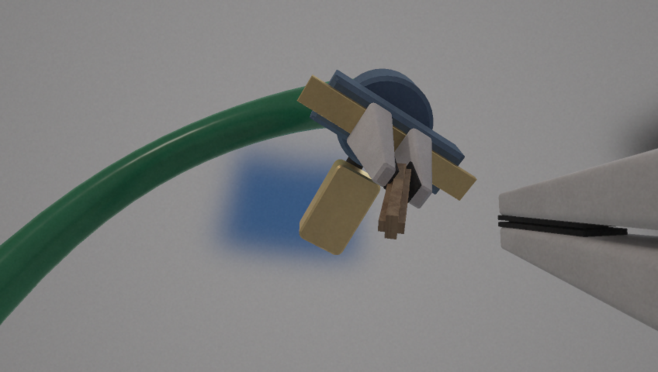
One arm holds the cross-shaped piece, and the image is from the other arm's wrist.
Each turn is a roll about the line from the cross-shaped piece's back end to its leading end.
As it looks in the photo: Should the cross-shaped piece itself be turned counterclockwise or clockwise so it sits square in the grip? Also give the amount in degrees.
Clockwise, 31°
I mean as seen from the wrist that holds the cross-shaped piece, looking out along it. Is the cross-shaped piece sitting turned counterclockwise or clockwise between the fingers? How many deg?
Clockwise, 31°
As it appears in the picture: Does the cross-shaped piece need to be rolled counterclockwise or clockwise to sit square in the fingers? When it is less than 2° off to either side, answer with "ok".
Clockwise
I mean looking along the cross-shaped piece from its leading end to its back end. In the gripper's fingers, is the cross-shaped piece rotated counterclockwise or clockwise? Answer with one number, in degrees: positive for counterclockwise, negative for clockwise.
31
